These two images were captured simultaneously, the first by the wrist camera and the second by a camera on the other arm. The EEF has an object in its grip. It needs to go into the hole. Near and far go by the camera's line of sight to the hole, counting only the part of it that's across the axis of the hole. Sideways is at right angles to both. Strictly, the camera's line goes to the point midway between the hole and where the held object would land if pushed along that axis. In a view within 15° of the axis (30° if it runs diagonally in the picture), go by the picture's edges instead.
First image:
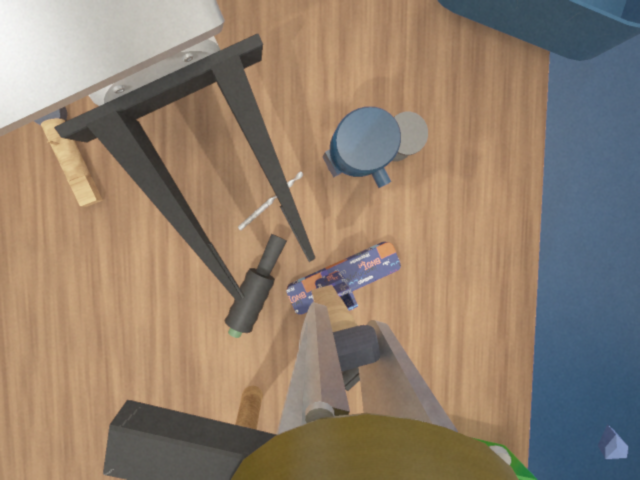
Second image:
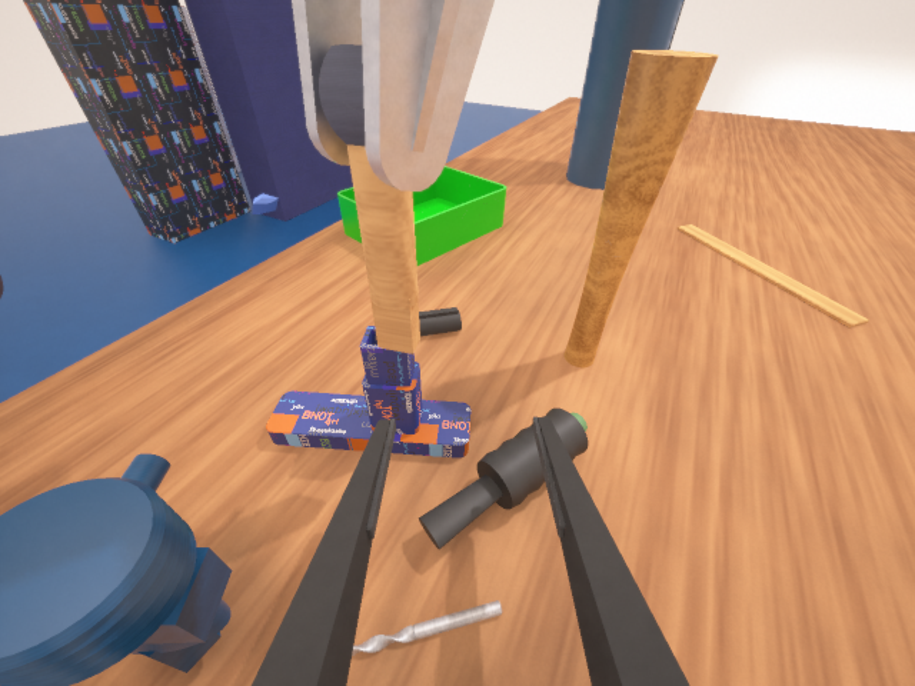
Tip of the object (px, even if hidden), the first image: (322, 293)
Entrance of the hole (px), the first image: (341, 303)
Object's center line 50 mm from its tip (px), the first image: (337, 325)
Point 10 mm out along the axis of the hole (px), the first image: (344, 308)
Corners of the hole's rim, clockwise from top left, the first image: (328, 301), (349, 292), (354, 305), (334, 314)
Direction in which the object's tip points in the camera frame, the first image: [-0.09, -0.07, 0.99]
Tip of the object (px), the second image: (399, 344)
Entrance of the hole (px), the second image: (386, 337)
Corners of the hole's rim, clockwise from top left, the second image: (371, 329), (407, 331), (402, 346), (365, 344)
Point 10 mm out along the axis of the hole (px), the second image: (383, 316)
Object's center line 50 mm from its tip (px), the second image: (383, 195)
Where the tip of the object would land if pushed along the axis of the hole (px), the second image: (401, 363)
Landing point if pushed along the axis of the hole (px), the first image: (321, 289)

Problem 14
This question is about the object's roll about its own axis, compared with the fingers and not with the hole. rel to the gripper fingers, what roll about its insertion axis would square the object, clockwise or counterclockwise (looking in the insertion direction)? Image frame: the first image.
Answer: clockwise

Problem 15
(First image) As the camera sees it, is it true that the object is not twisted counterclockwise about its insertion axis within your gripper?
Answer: No

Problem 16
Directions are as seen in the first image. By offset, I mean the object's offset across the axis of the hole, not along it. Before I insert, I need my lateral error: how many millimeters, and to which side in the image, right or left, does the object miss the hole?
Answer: 7.1 mm, left

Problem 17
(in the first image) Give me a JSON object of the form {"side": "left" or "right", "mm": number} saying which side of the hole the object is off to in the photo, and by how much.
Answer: {"side": "left", "mm": 7.1}

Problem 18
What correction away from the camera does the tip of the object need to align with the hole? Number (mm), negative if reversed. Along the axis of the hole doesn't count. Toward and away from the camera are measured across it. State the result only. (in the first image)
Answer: 14.1

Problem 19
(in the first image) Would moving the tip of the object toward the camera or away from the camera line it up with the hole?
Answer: Away

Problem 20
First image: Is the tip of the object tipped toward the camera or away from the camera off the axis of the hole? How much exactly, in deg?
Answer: 0°

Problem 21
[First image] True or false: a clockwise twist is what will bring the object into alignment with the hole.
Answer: False

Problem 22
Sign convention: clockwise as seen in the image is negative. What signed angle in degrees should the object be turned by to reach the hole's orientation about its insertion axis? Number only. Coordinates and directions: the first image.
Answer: 10
